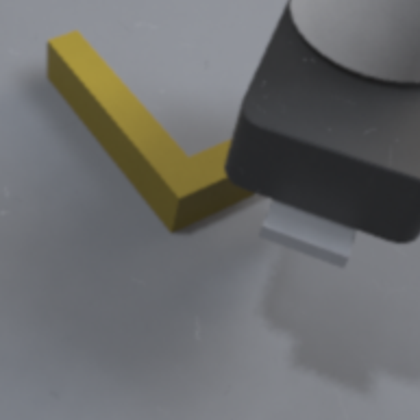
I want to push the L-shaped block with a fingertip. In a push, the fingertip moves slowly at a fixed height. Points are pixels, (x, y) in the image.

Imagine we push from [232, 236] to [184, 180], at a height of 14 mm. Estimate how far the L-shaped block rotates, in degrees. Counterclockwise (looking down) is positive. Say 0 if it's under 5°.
0
